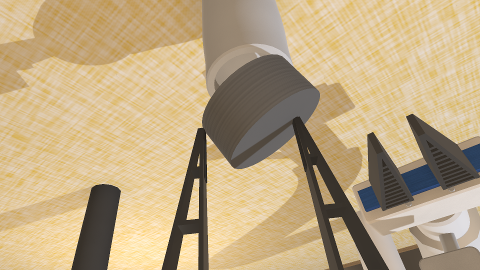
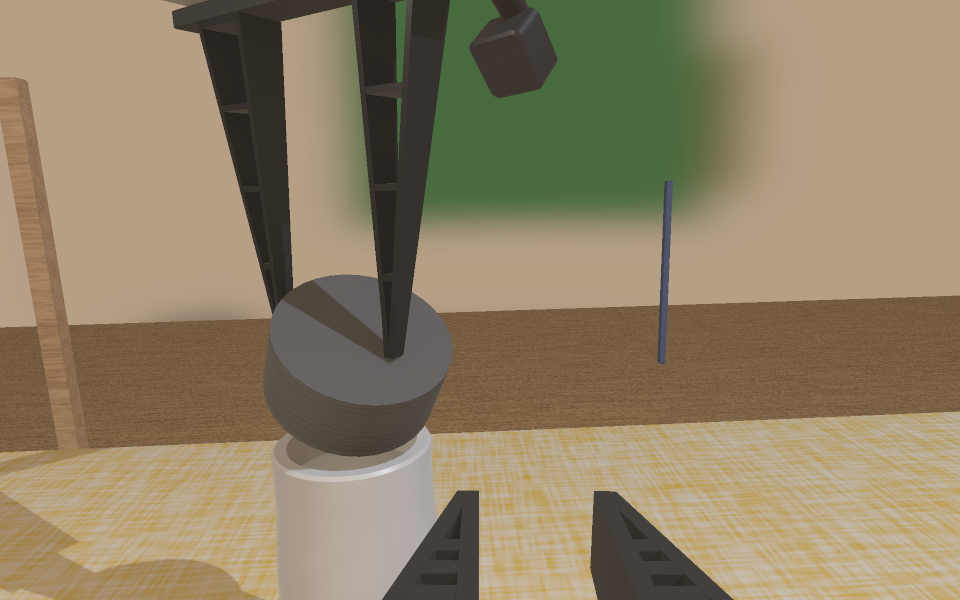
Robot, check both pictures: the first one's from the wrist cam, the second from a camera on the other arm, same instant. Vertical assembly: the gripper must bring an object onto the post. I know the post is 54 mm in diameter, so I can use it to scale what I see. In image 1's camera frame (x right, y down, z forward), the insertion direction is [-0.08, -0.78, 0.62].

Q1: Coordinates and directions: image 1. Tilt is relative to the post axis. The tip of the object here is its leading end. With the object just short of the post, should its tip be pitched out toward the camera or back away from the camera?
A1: Back away from the camera
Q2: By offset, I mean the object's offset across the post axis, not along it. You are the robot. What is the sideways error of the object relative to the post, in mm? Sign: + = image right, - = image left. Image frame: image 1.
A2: -3.8 mm
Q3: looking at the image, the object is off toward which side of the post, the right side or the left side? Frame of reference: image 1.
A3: the left side
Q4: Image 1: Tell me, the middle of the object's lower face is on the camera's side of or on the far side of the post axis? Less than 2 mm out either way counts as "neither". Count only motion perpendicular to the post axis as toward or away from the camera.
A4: Camera's side
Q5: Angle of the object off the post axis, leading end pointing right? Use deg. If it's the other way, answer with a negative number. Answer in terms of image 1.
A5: -30
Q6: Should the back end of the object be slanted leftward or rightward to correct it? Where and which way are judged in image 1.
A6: It should be slanted leftward.
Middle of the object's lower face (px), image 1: (246, 98)
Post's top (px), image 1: (250, 83)
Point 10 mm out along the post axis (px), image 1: (252, 95)
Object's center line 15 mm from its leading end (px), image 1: (263, 117)
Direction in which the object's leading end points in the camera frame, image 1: [-0.59, -0.72, 0.37]
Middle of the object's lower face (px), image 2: (351, 385)
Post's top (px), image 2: (352, 440)
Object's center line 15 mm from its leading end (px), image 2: (359, 356)
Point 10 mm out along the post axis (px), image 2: (350, 412)
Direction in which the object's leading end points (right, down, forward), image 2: [-0.30, 0.74, 0.61]
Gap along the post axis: 17.5 mm
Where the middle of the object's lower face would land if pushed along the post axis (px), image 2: (355, 432)
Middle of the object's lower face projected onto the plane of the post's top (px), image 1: (243, 77)
